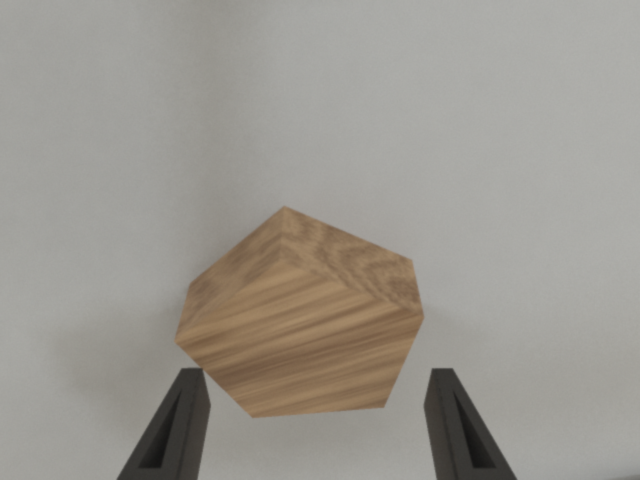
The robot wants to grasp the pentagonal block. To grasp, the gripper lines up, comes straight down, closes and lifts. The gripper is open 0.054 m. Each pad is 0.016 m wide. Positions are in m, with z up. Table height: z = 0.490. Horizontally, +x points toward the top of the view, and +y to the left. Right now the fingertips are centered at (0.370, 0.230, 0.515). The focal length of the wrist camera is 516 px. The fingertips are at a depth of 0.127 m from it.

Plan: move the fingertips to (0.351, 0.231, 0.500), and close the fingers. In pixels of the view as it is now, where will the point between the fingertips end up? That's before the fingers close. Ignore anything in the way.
(314, 384)

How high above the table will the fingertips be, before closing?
0.010 m

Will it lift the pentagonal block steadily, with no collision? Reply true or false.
true
